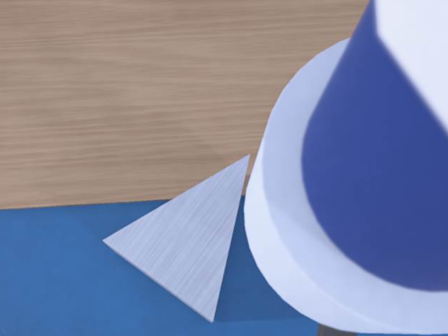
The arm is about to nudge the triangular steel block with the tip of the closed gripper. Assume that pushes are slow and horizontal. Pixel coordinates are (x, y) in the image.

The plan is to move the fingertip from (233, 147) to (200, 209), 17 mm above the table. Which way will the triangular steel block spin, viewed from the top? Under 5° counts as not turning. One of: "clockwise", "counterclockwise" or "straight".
clockwise
